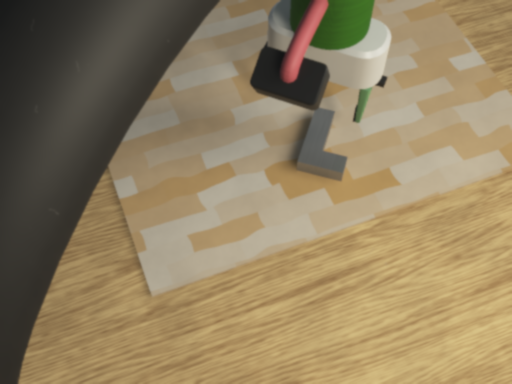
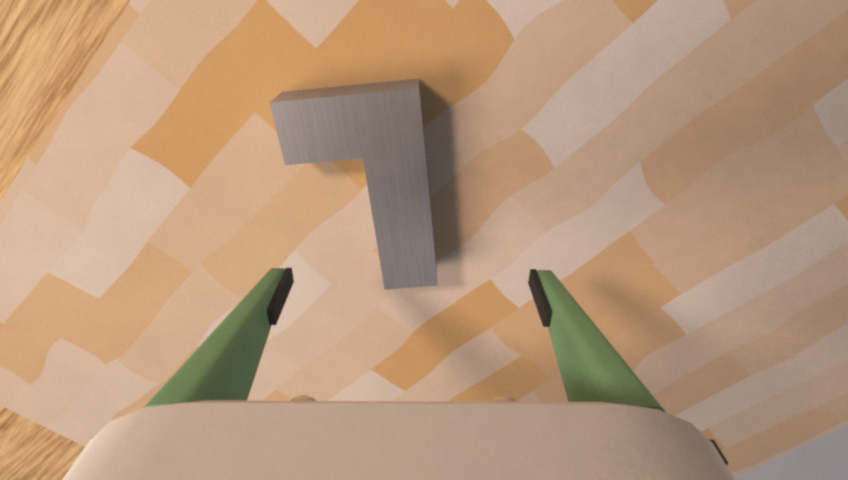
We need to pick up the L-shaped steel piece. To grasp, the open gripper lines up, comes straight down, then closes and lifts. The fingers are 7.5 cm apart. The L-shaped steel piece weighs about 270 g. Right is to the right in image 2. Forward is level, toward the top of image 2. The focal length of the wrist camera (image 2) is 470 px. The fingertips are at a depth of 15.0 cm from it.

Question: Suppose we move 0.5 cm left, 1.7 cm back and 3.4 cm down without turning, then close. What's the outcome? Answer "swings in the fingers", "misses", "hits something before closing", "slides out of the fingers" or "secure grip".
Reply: secure grip

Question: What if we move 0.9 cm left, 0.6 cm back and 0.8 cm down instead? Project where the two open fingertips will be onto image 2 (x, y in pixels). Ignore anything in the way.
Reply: [274, 275] and [496, 276]

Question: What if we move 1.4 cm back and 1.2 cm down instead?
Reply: [307, 288] and [517, 289]

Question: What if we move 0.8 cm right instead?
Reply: [319, 274] and [554, 275]

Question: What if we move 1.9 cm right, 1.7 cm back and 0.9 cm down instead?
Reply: [360, 299] and [573, 301]

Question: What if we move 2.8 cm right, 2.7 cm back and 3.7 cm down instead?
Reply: [391, 278] and [572, 279]
